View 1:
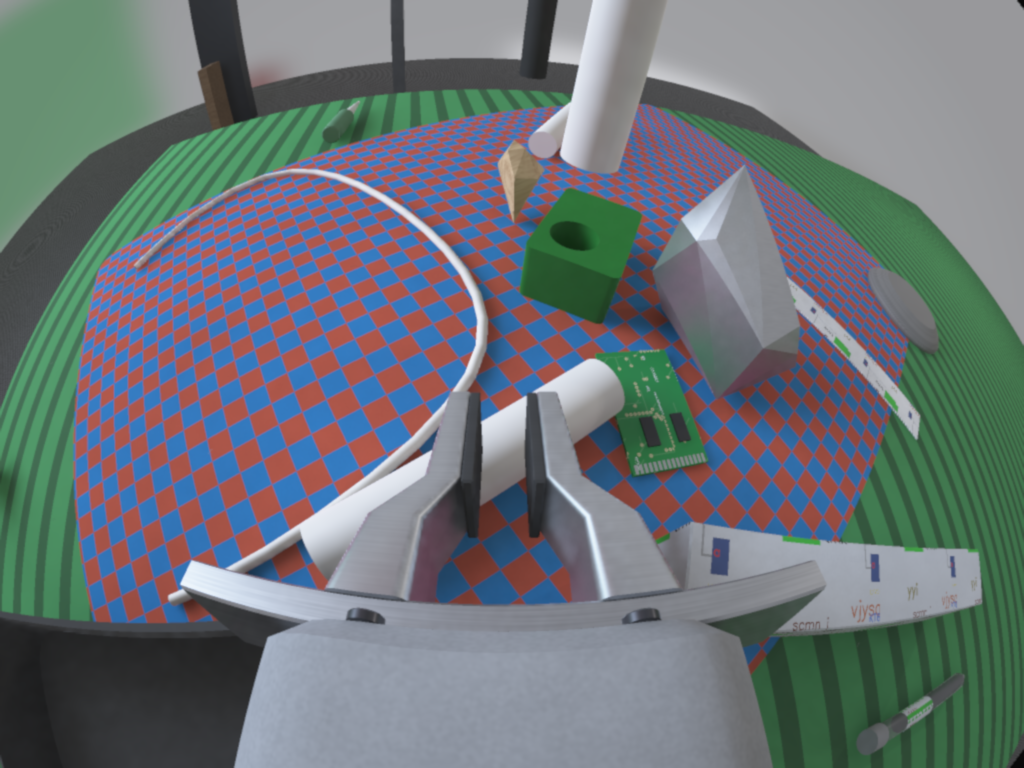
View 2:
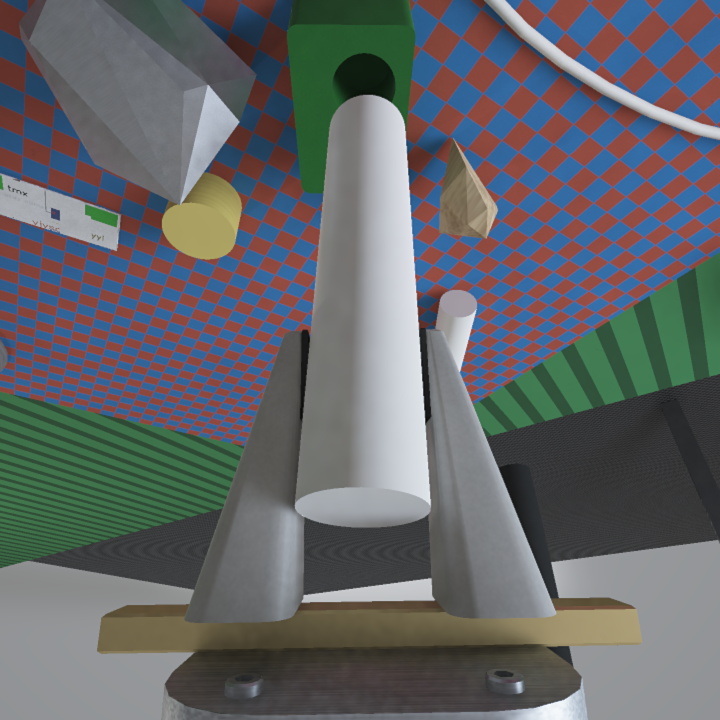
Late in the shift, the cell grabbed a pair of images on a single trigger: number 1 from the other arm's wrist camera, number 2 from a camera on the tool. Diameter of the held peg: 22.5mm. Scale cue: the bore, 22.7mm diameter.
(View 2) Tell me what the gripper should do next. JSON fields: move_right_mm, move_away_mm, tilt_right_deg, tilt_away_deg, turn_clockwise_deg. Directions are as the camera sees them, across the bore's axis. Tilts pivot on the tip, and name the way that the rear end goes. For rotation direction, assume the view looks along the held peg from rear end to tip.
{"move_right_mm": -0.5, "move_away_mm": 5.7, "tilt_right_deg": 2, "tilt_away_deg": -1, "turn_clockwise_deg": 0}
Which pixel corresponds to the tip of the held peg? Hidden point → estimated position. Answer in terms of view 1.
(589,159)
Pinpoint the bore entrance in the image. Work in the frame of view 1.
(574,235)
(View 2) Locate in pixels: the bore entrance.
(363,88)
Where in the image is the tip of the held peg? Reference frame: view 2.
(367,133)
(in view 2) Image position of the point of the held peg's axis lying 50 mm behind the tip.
(365,251)
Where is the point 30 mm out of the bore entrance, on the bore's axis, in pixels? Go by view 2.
(365,134)
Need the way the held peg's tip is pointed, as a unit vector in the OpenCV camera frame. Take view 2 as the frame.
[0.02, -0.83, 0.56]
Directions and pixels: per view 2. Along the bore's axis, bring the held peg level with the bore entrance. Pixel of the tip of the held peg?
(364,70)
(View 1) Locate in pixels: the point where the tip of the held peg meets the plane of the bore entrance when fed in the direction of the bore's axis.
(570,241)
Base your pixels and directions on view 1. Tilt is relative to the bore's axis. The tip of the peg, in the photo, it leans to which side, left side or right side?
left
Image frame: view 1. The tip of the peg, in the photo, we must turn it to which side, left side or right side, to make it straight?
right
